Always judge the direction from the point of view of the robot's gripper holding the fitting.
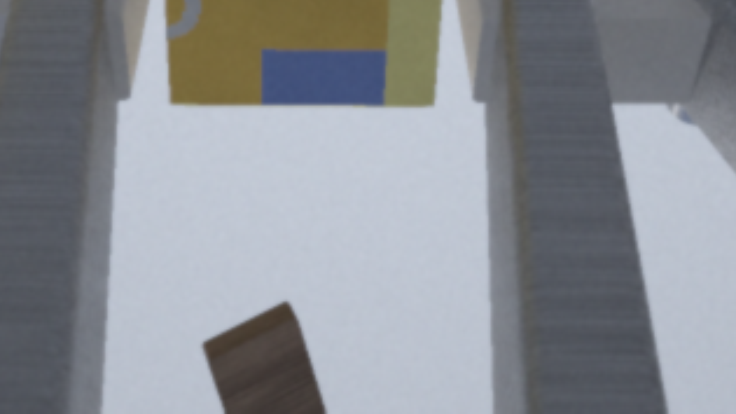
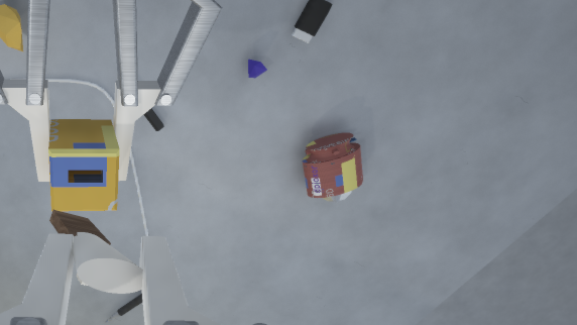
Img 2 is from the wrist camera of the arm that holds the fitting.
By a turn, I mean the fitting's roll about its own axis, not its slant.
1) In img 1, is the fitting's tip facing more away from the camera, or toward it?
Toward
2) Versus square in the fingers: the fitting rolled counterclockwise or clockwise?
Clockwise
